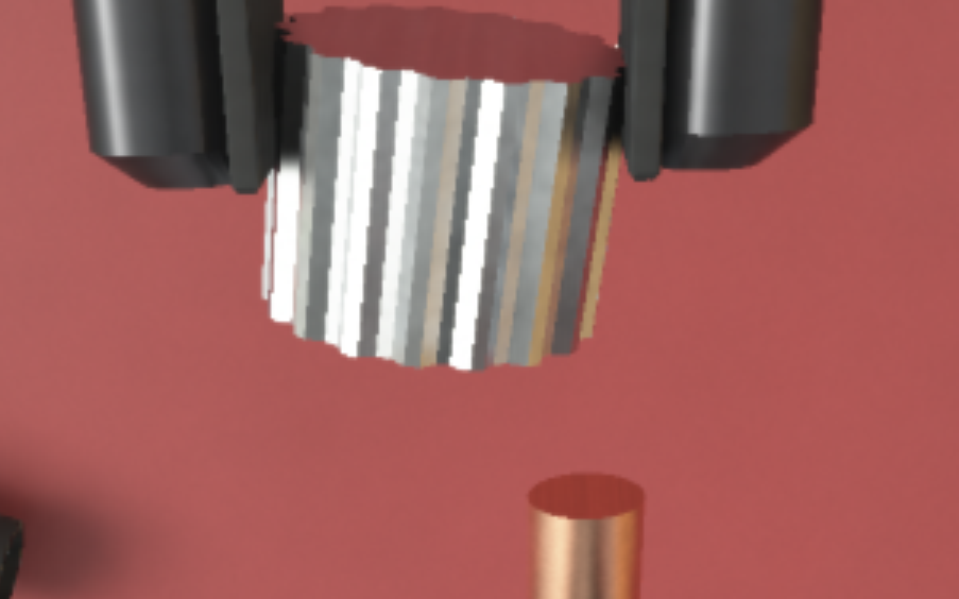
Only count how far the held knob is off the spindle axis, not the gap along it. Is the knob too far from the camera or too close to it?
Too close to the camera, by 2.2 mm.
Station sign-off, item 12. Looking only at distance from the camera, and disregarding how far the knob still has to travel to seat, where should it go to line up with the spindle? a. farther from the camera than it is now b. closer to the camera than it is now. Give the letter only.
a
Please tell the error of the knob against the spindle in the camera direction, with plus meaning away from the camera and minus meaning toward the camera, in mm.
-2.2 mm
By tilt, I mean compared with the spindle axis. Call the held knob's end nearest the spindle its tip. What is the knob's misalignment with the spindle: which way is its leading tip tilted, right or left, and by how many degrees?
Left, 8 degrees
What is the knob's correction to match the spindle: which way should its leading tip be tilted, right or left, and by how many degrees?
Right, 8 degrees
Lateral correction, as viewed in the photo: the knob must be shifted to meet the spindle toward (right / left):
Right
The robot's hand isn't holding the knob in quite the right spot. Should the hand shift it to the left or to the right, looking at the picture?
It should shift it to the right.
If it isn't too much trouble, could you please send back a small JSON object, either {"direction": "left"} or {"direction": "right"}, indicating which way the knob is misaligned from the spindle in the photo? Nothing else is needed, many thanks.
{"direction": "left"}
